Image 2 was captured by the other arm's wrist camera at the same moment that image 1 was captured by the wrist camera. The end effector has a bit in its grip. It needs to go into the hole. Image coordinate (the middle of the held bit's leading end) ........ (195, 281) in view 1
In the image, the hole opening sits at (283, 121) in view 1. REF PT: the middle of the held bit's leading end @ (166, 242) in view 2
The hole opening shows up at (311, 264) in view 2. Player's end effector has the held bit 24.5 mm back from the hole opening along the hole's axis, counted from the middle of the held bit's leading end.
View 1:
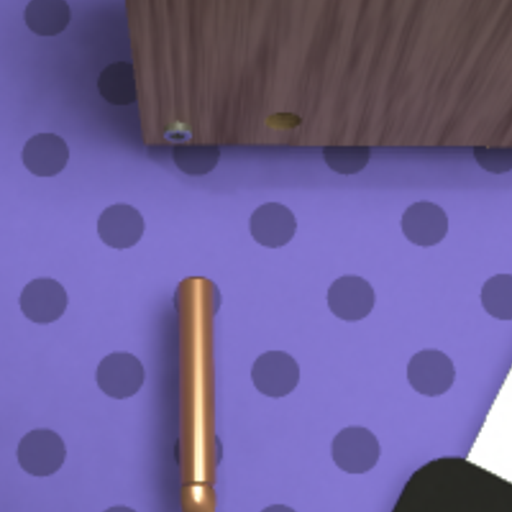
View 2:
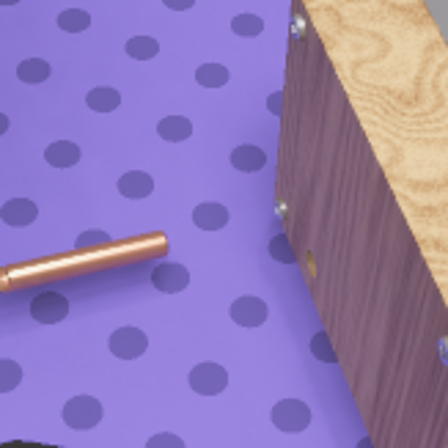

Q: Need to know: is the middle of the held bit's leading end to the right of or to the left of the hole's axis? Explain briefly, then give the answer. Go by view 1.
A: Leading end at (195, 281), hole at (283, 121)
Gap along the axis ≈ 24.5 mm
Pushed straight in, it lands at (196, 122)
Its miss has a component of 86.1 px left
Scale that way ≈ 6.74 px/mm
Offset = 86.1 / 6.74 = 12.8 mm
Answer: Left
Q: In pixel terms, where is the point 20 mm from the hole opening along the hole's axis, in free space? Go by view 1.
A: (283, 250)
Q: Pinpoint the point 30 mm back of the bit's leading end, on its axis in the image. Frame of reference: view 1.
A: (198, 485)
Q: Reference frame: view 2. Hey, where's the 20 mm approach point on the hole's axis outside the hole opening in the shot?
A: (208, 288)
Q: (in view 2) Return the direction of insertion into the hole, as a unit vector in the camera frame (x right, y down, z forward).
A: [0.95, -0.23, 0.21]
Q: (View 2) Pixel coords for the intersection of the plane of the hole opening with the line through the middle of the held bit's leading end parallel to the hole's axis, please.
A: (289, 213)
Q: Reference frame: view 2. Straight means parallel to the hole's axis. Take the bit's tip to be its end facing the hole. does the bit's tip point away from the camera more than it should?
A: yes
